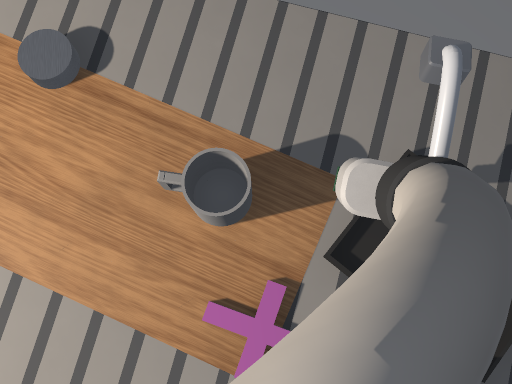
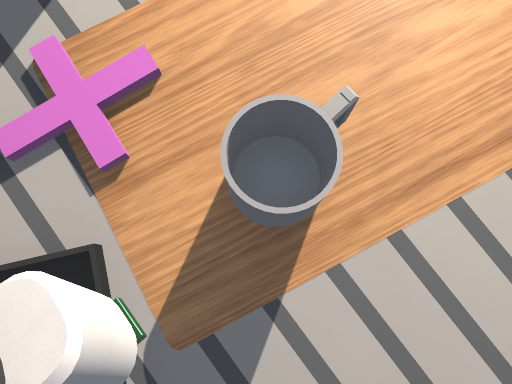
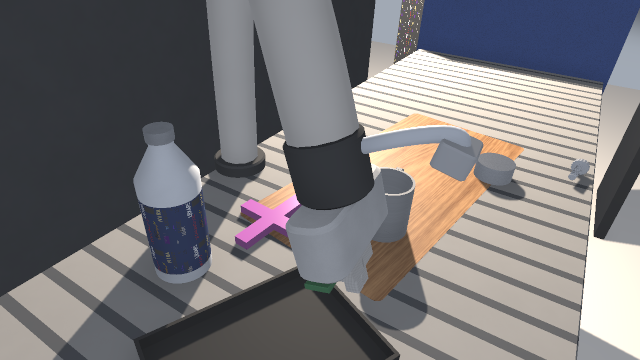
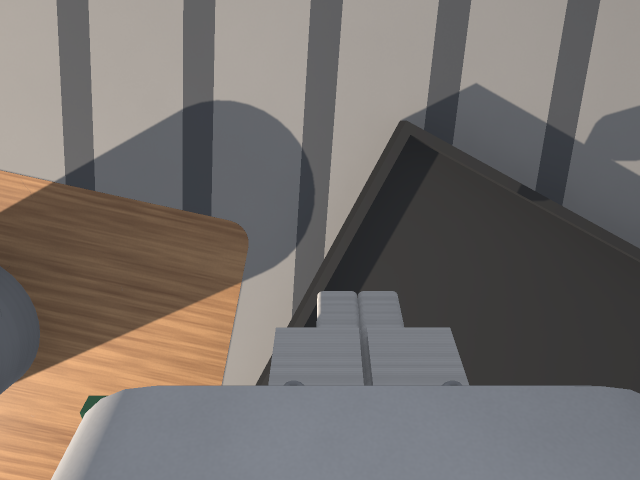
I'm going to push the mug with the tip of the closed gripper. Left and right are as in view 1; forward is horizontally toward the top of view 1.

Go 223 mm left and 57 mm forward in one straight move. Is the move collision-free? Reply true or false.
false
